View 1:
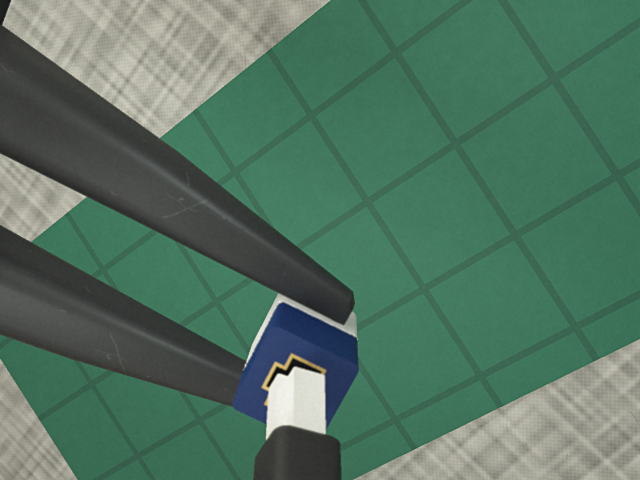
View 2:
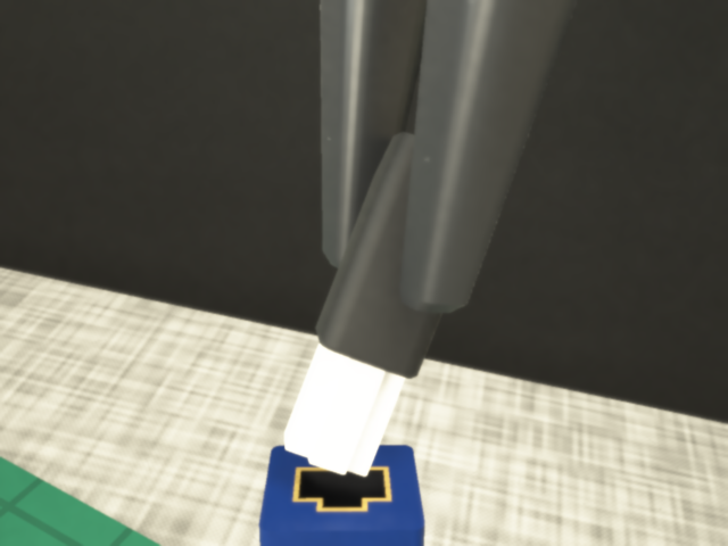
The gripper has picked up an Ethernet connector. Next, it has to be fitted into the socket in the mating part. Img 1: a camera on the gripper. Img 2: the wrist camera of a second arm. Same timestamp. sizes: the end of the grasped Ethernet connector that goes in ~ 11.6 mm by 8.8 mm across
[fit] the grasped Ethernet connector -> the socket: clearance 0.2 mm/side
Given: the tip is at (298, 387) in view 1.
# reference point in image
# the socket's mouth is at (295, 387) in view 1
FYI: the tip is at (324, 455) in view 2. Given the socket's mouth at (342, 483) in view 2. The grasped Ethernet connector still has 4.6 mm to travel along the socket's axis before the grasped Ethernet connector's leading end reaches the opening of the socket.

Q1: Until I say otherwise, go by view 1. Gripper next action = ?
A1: Swing the Ethernet connector's tail end 6 degrees left and 24 degrees towards the camera, pivoting on its tip. Turn it 2 degrees clockwise, as seen from its tail end. Shift the Ethernet connector 1 mm left and 2 mm away from the camera. Then guide it straight in.
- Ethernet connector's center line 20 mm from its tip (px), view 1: (296, 472)
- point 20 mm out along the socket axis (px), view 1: (287, 435)
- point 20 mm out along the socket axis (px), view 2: (342, 352)
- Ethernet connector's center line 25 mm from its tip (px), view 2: (389, 286)
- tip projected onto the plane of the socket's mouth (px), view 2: (324, 484)
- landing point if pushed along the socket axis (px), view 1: (299, 377)

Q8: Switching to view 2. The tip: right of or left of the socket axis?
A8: left

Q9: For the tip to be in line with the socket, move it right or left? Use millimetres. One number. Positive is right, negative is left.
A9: 3

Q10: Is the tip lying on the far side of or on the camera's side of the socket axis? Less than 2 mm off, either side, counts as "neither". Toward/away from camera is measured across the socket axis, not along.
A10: neither
